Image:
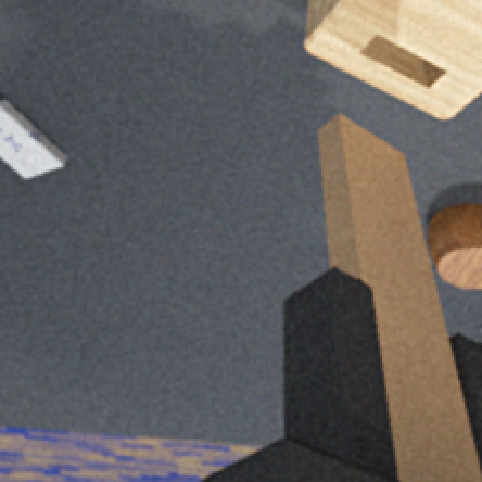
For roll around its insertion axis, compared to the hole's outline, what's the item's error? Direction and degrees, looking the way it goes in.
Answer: Clockwise 9°
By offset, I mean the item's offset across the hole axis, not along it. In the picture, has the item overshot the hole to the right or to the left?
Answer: It has overshot to the left.
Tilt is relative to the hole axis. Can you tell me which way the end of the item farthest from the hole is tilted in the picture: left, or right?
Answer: Right
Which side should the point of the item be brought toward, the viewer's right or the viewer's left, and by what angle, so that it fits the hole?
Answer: The viewer's right, 6°
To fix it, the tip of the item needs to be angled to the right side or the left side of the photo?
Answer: It needs to be angled to the right side.
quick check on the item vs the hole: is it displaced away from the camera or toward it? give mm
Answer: away from the camera, 7 mm
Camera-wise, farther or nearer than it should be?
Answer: Farther
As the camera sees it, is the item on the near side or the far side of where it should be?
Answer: the far side
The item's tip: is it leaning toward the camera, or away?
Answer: away
